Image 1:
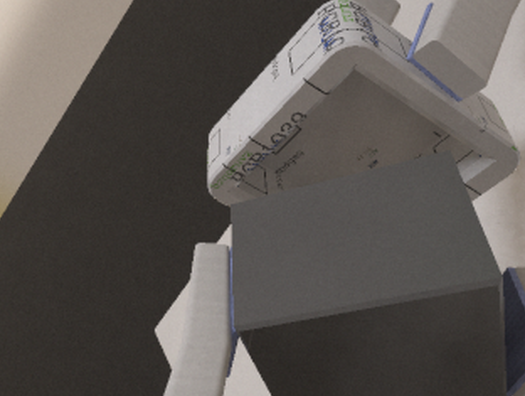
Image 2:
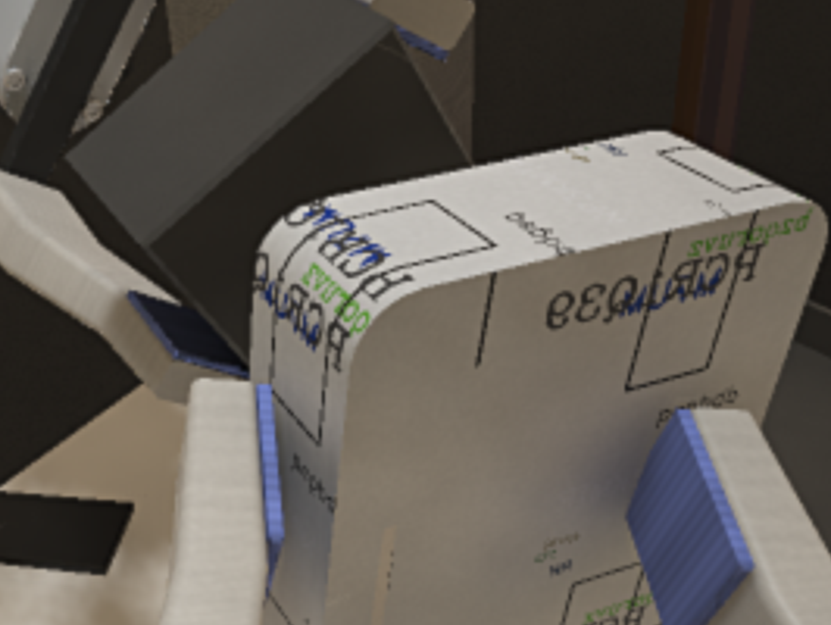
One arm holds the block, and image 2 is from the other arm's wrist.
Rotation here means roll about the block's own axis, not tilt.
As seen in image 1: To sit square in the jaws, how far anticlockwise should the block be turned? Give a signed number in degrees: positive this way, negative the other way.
-25
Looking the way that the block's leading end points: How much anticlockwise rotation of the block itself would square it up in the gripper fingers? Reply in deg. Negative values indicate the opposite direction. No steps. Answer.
-25
